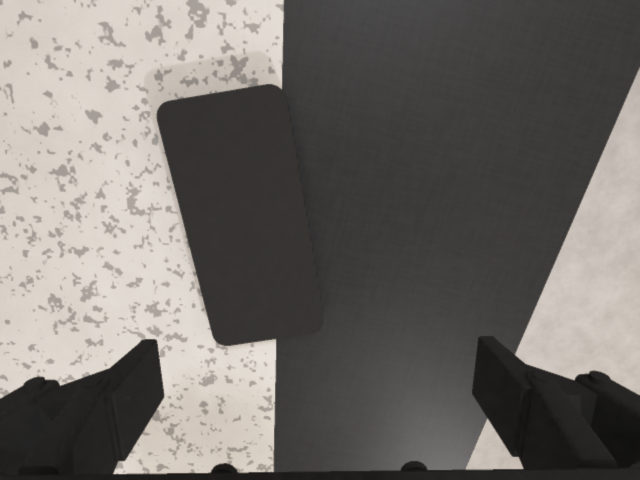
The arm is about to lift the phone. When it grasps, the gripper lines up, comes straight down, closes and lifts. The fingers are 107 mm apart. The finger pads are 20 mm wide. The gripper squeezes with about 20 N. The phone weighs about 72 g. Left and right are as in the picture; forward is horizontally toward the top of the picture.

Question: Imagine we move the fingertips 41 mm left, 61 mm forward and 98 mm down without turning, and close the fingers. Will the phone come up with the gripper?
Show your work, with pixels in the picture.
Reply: Open fingertips: (149, 169) and (339, 168)
Their height above the table: 5 mm
Way in: clear.
The fingers overlap it by 4 mm from their tips.
Width at the pads: 72 mm
Once gripped, the pads press on it about 5° from head-on.
Weight: about 72 g
Center of mass: (247, 225), 33 mm horizontally from the middle of where it's gripped
The pads can hold that.
Answer: Yes.

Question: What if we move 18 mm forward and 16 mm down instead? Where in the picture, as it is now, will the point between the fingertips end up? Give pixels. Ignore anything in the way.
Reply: (318, 298)

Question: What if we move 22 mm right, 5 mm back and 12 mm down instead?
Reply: (375, 360)

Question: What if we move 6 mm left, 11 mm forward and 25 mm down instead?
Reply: (302, 305)

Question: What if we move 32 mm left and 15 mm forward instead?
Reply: (222, 326)

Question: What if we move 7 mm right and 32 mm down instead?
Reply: (334, 322)

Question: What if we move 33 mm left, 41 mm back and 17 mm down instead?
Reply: (240, 429)

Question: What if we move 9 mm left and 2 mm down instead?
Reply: (291, 364)
